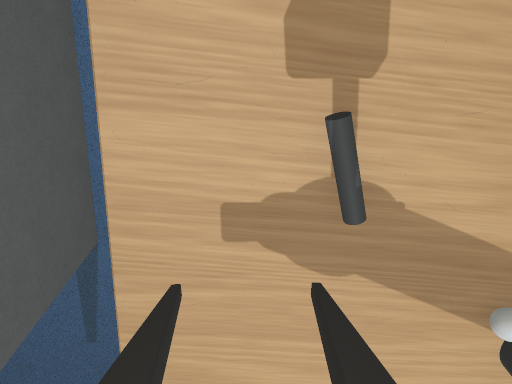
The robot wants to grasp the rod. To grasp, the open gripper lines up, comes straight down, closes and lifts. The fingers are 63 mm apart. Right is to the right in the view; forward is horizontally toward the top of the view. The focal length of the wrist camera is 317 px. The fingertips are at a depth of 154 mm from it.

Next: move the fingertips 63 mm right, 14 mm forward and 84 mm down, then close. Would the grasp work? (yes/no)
yes

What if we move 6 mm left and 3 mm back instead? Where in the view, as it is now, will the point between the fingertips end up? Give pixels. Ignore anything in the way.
[234, 294]
